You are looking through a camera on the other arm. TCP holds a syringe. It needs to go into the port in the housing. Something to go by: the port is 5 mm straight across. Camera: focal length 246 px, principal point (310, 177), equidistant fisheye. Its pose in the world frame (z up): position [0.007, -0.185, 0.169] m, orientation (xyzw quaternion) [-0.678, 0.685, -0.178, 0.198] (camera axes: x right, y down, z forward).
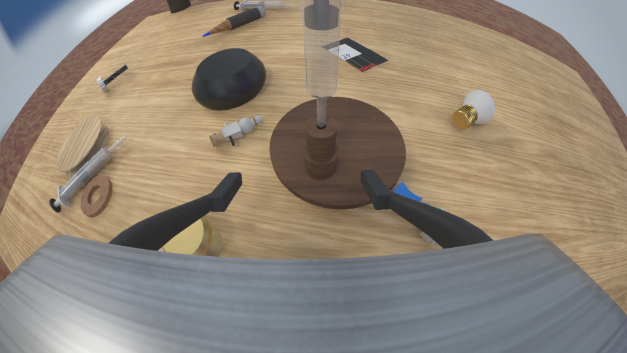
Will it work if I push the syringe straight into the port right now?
Yes. It's lined up and straight, so push it straight in.
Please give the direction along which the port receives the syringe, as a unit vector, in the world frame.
[0.00, 0.00, -1.00]
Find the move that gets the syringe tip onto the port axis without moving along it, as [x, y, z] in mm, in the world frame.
[-0.1, 0.1, 0.0]
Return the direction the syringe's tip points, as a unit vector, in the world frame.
[0.00, 0.00, -1.00]
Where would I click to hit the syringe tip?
(321, 124)
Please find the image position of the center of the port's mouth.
(321, 125)
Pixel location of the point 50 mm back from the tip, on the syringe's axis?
(321, 36)
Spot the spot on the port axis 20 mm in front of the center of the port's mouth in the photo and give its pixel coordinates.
(321, 96)
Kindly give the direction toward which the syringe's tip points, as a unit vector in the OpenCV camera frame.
[0.03, 0.51, 0.86]
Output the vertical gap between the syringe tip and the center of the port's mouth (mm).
1 mm
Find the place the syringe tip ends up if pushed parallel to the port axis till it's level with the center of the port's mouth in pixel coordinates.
(321, 125)
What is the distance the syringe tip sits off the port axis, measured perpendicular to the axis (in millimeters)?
0 mm
